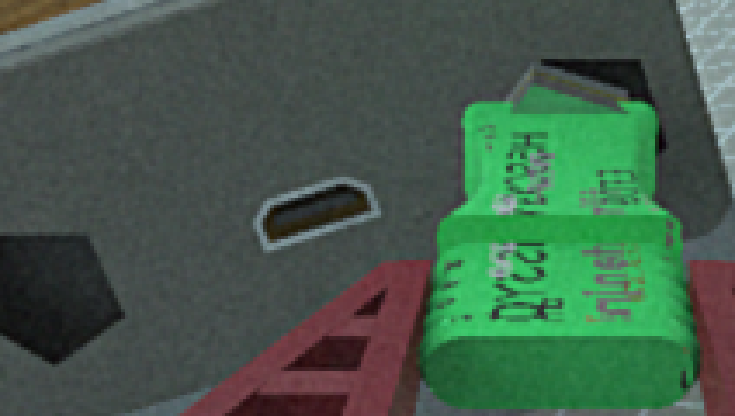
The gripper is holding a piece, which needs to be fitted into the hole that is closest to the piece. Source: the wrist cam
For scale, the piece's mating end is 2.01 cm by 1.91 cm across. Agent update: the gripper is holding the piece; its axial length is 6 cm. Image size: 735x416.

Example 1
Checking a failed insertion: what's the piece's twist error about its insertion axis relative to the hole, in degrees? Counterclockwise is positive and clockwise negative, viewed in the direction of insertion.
-18°
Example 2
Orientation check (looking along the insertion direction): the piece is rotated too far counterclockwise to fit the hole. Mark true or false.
False
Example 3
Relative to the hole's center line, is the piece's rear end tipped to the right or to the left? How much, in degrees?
2 degrees left
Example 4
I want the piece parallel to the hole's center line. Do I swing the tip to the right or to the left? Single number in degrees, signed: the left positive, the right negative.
2
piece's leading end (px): (560, 134)
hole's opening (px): (590, 124)
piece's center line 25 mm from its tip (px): (560, 210)
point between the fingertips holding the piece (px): (560, 283)
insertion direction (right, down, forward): [-0.04, -0.30, 0.95]
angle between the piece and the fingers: 0 degrees
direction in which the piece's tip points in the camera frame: [0.00, -0.31, 0.95]
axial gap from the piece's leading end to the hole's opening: 1 mm
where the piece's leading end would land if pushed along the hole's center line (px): (559, 132)
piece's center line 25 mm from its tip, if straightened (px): (568, 207)
